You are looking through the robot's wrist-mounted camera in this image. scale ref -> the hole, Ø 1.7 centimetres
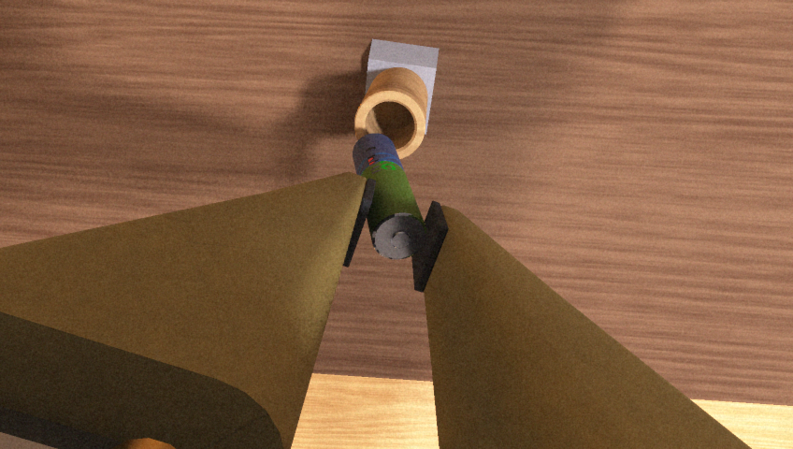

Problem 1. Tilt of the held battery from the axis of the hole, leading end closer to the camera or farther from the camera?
Closer

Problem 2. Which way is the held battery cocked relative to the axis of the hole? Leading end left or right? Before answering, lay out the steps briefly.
Leading end at (373, 152)
50 mm back along its center line: (400, 237)
If it were straight, that would be at (351, 219)
The difference has a component of 52.0 px right
At about 4.01 px/mm, that's 52.0 / 4.01 = 13.0 mm
Its tail end leans asin(13.0 / 50) = 15° that way, so its leading end points left
Final answer: Left

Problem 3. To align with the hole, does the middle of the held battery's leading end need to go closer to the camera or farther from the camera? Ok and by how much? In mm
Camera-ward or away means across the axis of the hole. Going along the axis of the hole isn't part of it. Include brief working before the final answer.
Leading end at (373, 152), hole at (389, 126)
Gap along the axis ≈ 8.4 mm
Pushed straight in, it lands at (376, 144)
Its miss has a component of 21.0 px farther from the camera
Scale that way ≈ 2.82 px/mm
Offset = 21.0 / 2.82 = 7.4 mm
Final answer: Closer, 7.4 mm
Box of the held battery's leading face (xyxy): [352, 132, 395, 172]
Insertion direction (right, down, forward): [0.07, -0.45, 0.89]
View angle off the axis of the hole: 17°
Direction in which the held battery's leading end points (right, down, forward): [-0.17, -0.54, 0.83]
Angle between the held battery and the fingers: 20°
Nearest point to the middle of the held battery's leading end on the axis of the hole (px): (387, 134)
